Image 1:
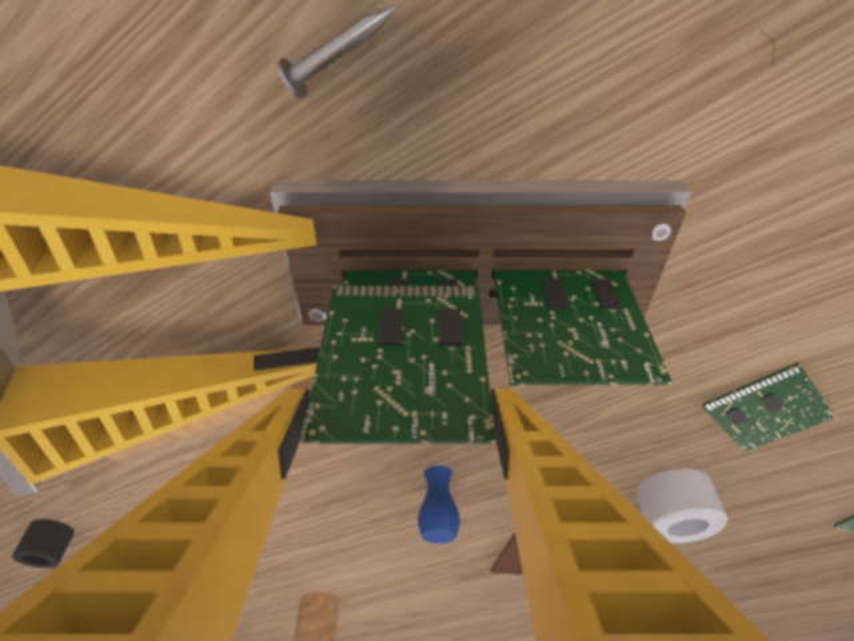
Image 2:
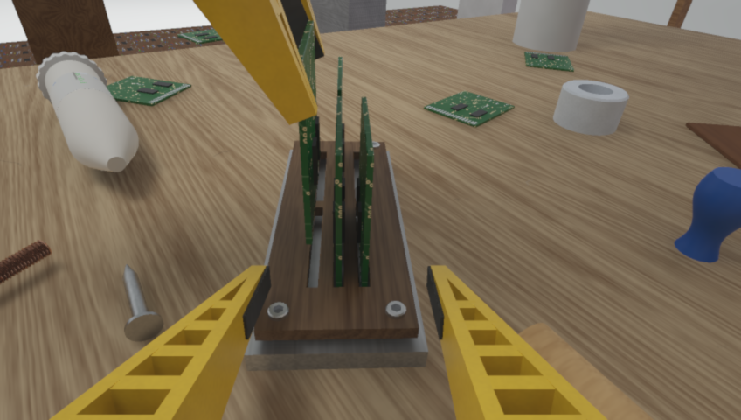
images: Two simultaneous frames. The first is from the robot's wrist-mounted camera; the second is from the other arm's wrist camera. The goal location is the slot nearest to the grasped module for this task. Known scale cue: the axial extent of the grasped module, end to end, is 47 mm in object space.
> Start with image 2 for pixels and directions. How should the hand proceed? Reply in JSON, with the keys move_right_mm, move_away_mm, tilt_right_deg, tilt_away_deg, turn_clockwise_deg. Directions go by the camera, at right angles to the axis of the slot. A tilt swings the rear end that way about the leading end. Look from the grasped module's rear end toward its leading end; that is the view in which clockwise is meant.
{"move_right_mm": 0.3, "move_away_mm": 0.4, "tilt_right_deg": 0, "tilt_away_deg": 0, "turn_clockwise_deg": 0}
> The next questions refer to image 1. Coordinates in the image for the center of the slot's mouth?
(409, 254)
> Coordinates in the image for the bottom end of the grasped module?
(406, 287)
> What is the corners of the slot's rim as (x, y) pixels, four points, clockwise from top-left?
(338, 250), (479, 249), (478, 258), (340, 258)
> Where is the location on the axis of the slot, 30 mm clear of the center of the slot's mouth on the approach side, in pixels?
(406, 328)
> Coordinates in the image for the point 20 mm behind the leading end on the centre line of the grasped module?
(403, 342)
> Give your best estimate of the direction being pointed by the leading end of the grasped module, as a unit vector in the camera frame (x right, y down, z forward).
[0.00, -0.69, 0.72]
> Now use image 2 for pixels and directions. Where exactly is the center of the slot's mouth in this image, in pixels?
(315, 242)
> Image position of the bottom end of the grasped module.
(313, 203)
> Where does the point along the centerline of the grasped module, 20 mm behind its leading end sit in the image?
(310, 142)
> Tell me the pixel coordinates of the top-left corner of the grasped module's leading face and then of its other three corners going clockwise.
(314, 171), (319, 171), (312, 244), (306, 244)
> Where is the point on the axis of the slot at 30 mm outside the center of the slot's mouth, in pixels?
(312, 158)
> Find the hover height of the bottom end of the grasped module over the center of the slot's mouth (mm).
15.0
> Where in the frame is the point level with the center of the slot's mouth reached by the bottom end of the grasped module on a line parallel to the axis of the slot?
(315, 243)
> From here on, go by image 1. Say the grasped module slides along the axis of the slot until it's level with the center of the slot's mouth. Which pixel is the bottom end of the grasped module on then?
(407, 253)
